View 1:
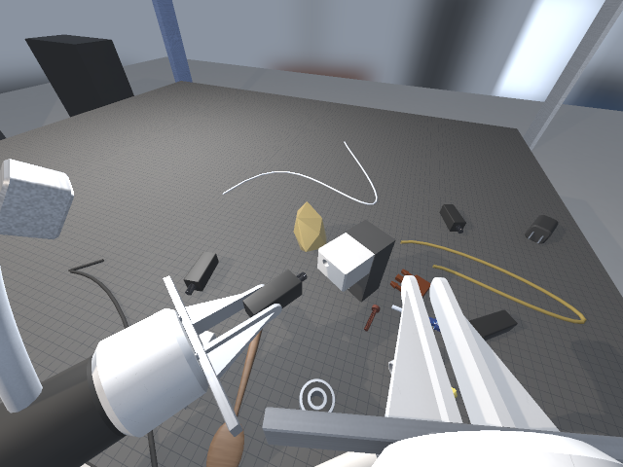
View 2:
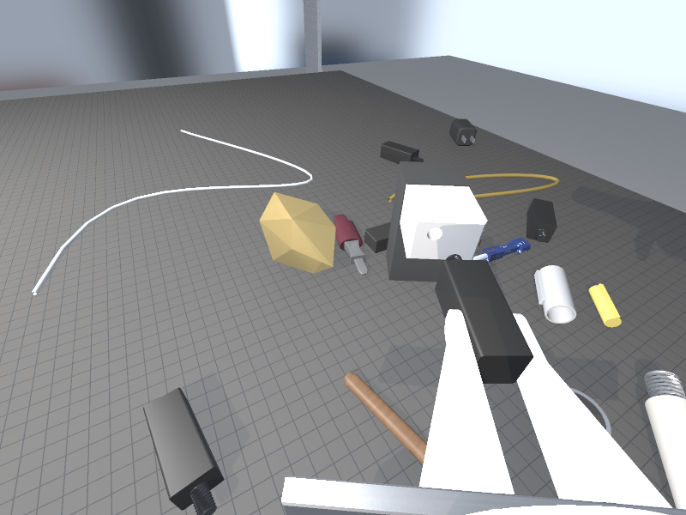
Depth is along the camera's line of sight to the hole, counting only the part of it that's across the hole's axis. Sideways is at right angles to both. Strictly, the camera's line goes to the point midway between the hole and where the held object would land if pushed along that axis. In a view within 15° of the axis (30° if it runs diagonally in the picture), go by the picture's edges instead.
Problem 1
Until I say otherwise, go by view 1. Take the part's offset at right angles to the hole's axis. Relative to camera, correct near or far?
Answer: Far
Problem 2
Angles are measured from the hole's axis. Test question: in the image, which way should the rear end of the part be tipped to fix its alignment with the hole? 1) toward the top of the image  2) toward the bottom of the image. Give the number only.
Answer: 1
